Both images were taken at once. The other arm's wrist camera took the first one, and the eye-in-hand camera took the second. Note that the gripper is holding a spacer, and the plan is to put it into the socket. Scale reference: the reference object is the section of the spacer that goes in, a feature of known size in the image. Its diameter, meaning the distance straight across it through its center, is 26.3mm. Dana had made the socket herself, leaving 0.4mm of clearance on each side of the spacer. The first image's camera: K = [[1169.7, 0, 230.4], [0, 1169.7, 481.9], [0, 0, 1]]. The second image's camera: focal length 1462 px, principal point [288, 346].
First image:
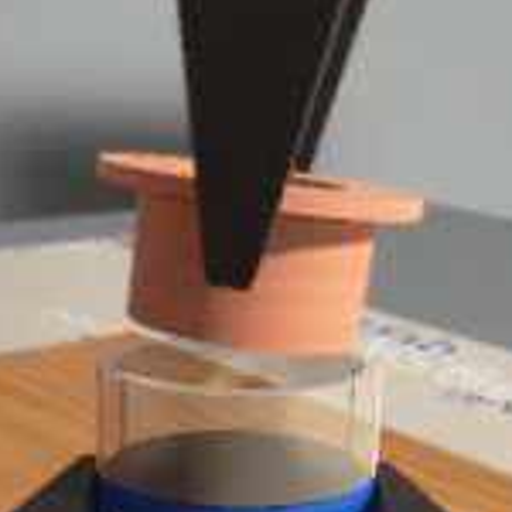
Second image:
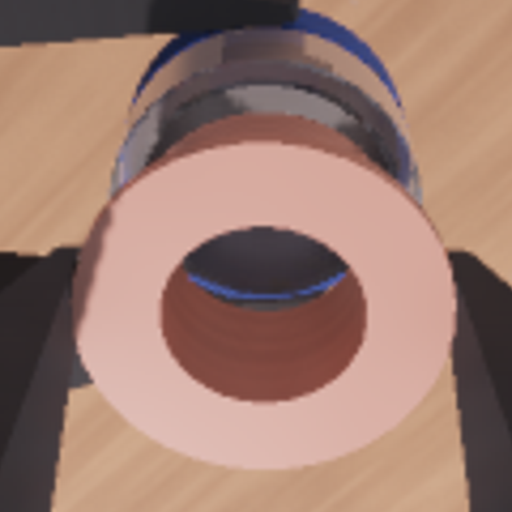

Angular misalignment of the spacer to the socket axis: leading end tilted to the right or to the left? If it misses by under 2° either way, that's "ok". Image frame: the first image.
Left

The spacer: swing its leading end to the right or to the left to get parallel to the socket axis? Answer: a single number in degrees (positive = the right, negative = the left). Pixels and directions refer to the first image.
6

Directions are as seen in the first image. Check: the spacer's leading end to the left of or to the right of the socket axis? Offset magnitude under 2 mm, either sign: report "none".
none

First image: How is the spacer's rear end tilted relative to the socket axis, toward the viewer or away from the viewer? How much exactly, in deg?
Toward, 1°

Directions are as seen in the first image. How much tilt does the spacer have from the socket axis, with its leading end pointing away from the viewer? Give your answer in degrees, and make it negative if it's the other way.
1
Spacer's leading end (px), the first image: [241, 325]
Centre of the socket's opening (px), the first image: [238, 361]
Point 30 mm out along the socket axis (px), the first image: [244, 85]
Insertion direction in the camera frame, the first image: [-0.02, 0.96, 0.30]
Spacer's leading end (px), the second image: [265, 231]
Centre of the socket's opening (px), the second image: [265, 213]
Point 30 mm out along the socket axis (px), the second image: [264, 344]
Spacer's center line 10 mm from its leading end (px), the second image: [264, 281]
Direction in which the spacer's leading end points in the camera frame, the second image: [0.00, -0.55, 0.84]
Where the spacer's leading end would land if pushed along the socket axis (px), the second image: [265, 216]
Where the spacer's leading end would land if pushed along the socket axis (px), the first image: [240, 361]
